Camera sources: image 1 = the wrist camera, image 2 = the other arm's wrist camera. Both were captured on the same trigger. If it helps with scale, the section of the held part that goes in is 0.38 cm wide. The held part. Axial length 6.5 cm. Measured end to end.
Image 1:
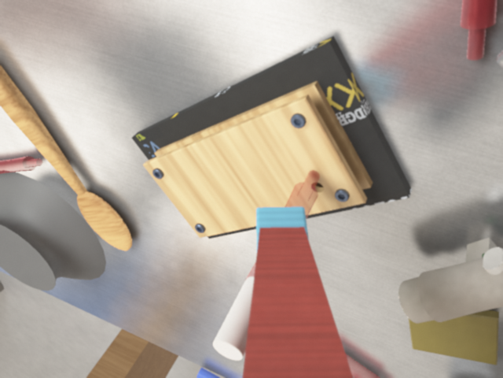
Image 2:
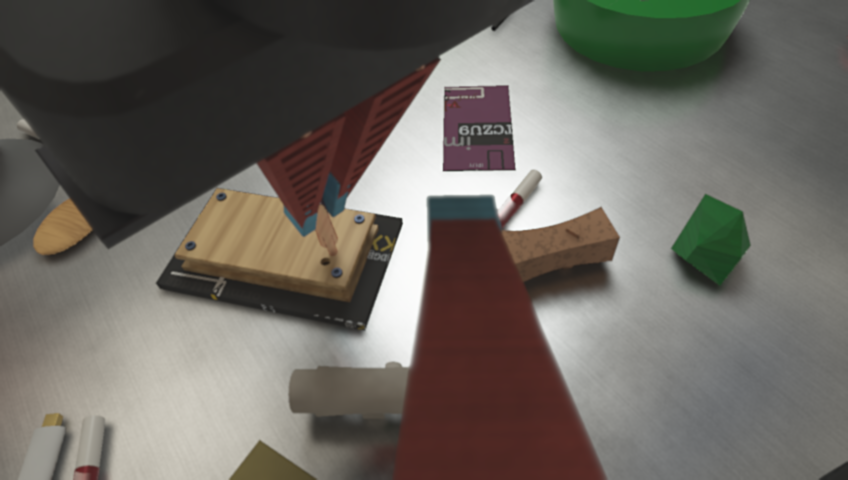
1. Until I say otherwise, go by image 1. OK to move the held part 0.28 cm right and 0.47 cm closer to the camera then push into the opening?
Not yet. That move goes the wrong way. Tilt the held part's tail end 2.5° closer to the camera, pivoting on its leading end. Shift the held part 0.28 cm right and 0.47 cm farther from the camera. Then guide it straight in.
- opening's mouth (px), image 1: [317, 187]
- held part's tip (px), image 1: [314, 174]
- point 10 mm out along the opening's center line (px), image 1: [307, 206]
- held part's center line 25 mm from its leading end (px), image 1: [287, 228]
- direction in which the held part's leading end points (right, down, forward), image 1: [0.40, -0.63, 0.66]
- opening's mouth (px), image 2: [325, 261]
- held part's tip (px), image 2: [333, 252]
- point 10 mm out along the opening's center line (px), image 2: [320, 247]
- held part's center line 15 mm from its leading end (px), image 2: [325, 231]
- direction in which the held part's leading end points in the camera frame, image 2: [0.09, 0.59, 0.80]
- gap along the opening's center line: 0.02 cm
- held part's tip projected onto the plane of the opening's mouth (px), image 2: [333, 252]
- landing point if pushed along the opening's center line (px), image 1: [314, 174]
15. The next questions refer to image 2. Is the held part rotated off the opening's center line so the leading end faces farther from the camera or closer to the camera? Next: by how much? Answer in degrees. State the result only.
1.0° farther
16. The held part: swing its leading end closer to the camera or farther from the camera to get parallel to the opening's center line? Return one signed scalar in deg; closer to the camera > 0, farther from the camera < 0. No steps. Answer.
+1.0
